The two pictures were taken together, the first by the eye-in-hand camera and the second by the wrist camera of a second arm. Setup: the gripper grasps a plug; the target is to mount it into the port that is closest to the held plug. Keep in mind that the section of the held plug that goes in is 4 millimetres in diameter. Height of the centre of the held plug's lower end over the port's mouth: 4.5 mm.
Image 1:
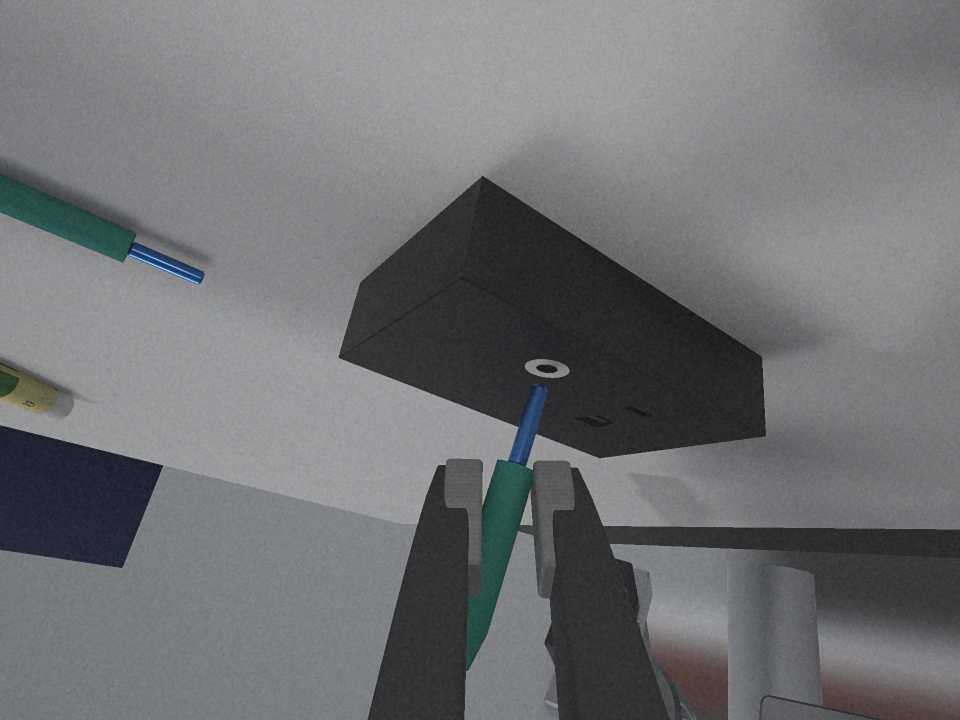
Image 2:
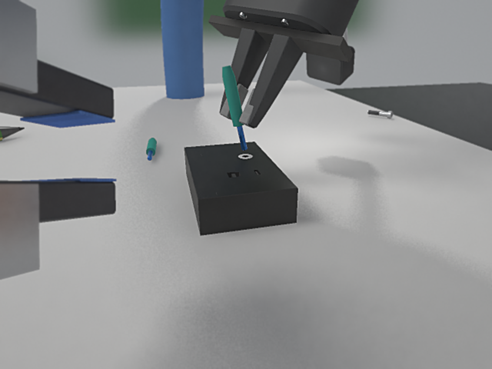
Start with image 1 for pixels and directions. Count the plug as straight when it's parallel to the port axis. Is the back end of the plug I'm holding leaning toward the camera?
No.
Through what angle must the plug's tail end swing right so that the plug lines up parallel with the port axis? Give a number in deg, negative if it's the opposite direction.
10
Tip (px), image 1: (540, 386)
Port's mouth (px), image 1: (546, 368)
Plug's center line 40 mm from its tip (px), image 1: (483, 573)
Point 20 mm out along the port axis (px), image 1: (536, 456)
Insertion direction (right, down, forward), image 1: [0.16, -0.90, 0.40]
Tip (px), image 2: (244, 149)
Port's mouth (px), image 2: (245, 156)
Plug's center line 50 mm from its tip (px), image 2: (228, 77)
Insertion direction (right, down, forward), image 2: [0.01, 0.92, 0.39]
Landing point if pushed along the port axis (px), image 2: (244, 156)
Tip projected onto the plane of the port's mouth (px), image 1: (543, 367)
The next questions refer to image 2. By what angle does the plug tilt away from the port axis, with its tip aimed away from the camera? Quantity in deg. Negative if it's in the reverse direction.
-1
